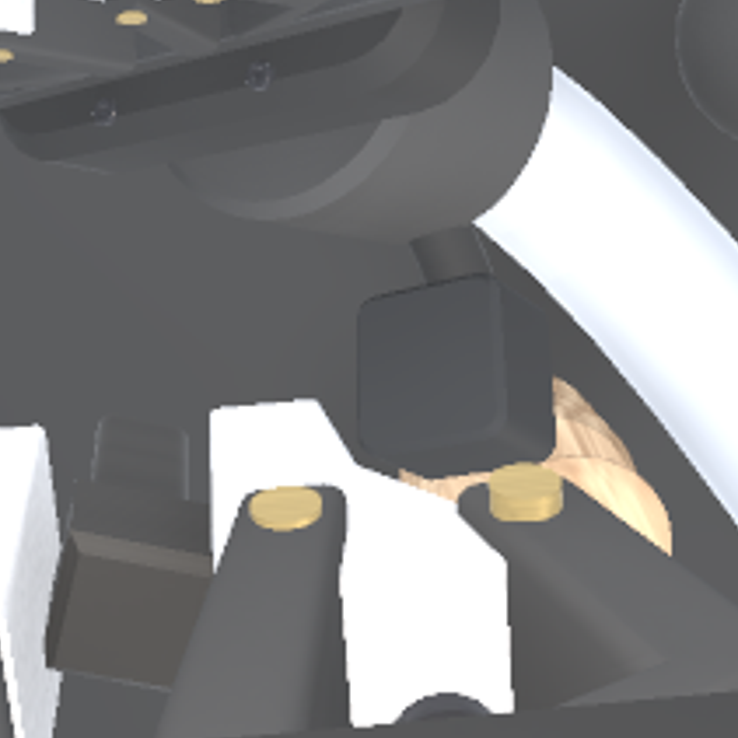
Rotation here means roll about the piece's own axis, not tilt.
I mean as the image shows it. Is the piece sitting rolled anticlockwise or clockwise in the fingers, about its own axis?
clockwise
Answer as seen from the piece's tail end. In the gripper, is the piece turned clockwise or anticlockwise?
clockwise
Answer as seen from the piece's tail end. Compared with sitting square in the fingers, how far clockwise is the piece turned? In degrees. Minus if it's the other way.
18.4
